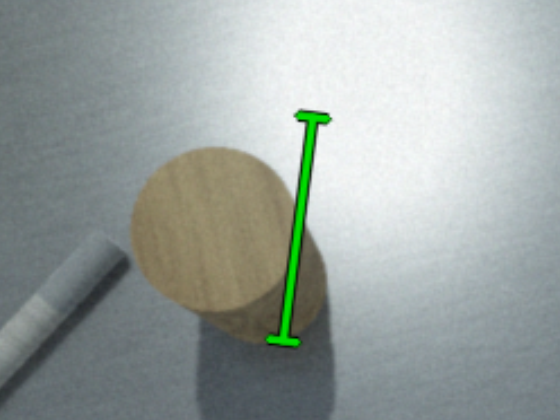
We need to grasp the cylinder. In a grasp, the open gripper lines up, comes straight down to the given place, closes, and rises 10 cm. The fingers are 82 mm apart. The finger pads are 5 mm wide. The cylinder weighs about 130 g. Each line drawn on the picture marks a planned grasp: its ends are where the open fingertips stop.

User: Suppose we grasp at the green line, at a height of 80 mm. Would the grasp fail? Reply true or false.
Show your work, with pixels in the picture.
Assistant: Open fingertips: [283, 340] and [313, 117]
Way in: clear.
Between the pads: nothing. They close 5 mm short of it.
Answer: true
